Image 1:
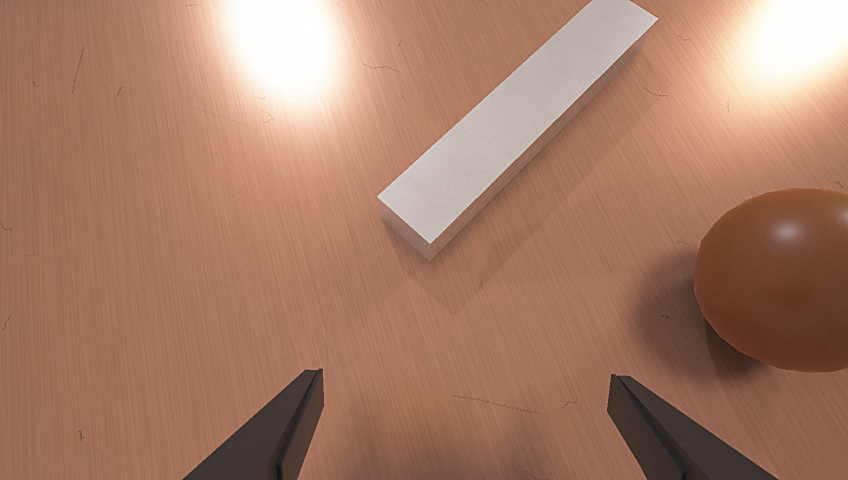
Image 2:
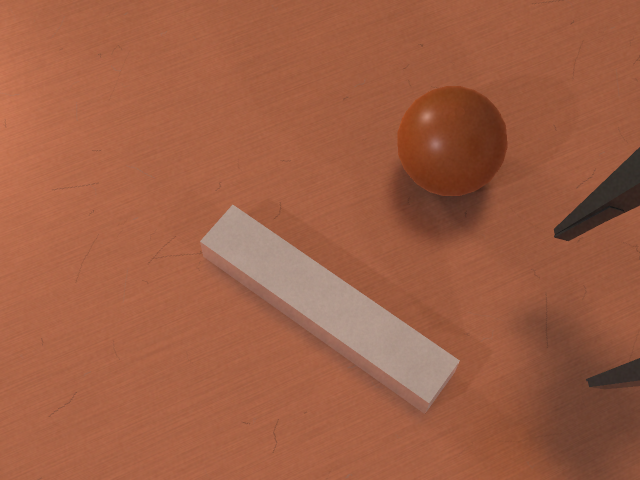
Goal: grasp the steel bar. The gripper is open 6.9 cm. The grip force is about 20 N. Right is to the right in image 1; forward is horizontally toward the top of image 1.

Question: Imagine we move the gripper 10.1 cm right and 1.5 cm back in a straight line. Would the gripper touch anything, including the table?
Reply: No
